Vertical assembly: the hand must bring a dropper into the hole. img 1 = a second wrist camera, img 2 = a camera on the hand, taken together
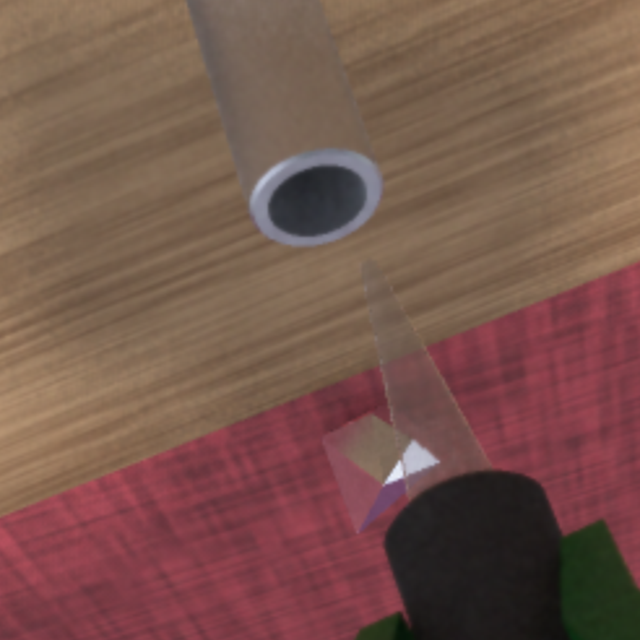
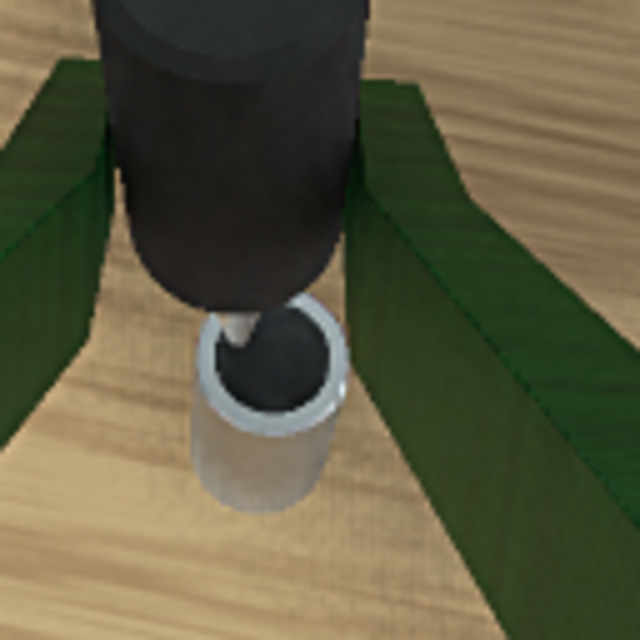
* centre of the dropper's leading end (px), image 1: [368, 265]
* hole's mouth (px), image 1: [318, 201]
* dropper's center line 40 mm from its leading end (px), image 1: [497, 607]
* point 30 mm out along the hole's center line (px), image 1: [394, 438]
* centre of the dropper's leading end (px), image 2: [237, 335]
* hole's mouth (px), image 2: [272, 357]
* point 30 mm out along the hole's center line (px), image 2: [290, 245]
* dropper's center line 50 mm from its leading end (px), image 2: [233, 111]
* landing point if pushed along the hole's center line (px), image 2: [233, 374]
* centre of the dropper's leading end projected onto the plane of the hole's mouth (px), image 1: [338, 177]
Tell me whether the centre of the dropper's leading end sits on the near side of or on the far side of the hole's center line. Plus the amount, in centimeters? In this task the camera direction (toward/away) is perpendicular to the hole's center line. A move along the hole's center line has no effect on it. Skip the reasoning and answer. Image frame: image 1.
near side, 0.26 cm
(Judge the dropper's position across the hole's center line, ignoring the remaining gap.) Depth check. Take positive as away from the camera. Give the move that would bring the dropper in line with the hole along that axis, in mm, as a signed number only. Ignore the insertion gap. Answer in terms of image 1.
+2.6
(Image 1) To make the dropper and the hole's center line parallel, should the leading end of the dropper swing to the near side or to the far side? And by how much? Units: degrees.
near side, 2°
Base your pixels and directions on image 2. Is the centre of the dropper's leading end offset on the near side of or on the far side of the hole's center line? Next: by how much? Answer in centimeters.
near side, 0.20 cm
